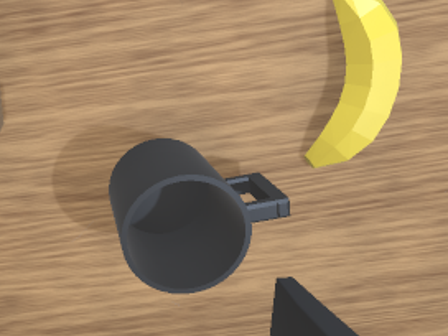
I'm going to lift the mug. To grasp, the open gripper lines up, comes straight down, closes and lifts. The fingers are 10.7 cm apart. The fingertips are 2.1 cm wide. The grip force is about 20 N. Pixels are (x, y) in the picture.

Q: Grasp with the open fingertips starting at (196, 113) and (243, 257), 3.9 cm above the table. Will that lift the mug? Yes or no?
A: Yes
